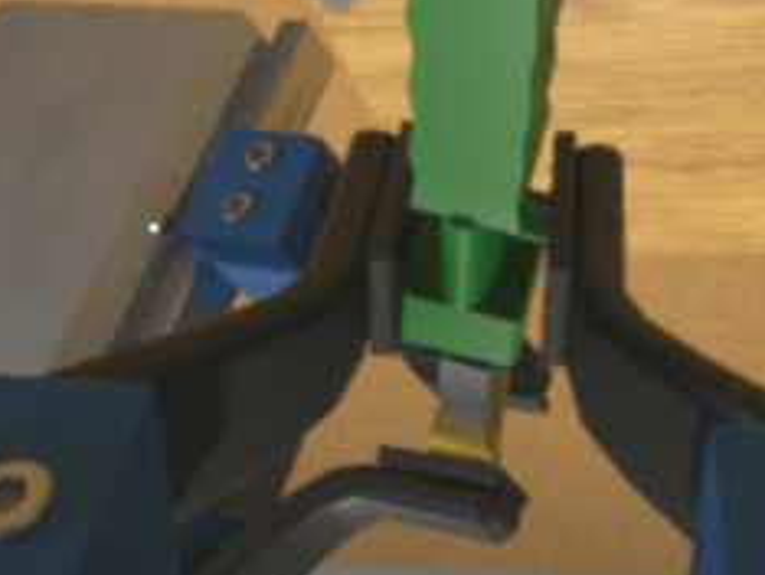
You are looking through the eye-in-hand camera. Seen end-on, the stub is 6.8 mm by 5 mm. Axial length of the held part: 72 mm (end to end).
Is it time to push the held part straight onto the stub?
Not yet. Tilt the held part's back end 6 degrees closer to the camera, pivoting on its leading end. Then guide it straight on.

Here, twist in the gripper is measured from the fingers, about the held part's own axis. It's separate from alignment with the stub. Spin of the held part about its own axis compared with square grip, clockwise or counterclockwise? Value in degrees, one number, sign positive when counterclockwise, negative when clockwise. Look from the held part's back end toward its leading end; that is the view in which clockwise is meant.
-10

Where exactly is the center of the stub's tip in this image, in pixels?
[473, 331]

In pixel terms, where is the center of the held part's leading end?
[476, 288]

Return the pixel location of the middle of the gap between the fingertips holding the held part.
[487, 172]

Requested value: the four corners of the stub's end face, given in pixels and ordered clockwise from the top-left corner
[459, 291], [506, 304], [488, 372], [439, 358]

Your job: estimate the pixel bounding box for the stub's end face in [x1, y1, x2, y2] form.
[439, 291, 506, 372]

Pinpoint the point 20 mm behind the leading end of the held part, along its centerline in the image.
[482, 172]

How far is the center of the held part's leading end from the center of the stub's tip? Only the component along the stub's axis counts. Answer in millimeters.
12.7 mm

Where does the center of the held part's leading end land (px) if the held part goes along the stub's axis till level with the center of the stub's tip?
[474, 333]

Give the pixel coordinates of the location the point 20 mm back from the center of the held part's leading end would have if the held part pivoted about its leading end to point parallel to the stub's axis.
[481, 198]
